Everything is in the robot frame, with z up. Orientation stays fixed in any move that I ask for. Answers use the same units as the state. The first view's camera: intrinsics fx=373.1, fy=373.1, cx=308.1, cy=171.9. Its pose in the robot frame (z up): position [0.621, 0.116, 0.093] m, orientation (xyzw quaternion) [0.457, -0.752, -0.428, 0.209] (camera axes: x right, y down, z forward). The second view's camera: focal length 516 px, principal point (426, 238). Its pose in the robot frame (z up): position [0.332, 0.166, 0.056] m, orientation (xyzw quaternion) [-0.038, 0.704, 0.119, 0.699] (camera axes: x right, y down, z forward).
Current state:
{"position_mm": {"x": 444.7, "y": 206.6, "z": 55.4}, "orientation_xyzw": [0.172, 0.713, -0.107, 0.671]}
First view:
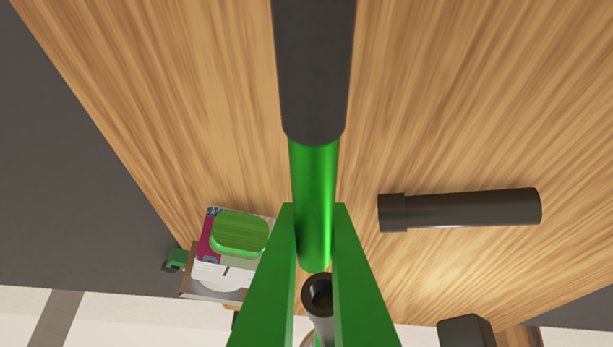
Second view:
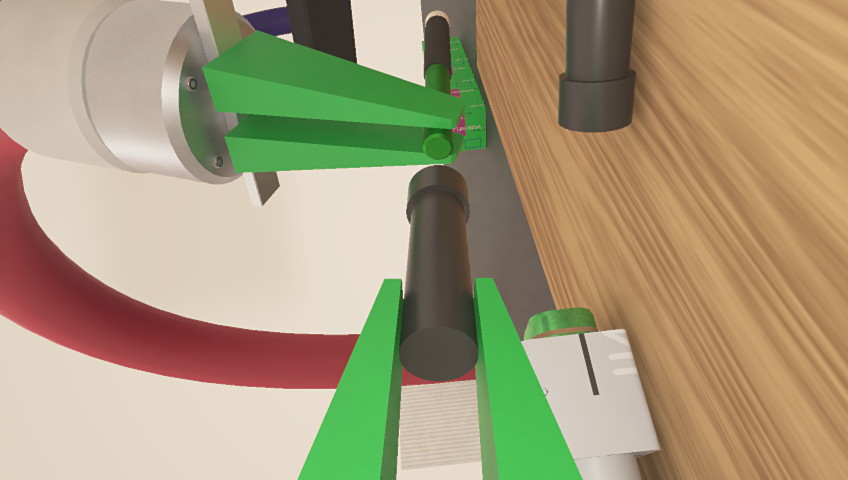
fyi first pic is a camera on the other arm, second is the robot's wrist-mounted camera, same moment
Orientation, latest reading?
[0.172, 0.713, -0.107, 0.671]
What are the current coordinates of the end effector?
{"x": 444.7, "y": 206.6, "z": 55.4}
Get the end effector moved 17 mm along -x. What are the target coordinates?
{"x": 427.7, "y": 206.6, "z": 55.4}
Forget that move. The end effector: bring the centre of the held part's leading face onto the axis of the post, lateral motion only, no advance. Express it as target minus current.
{"x": 1.9, "y": 3.4, "z": 0.1}
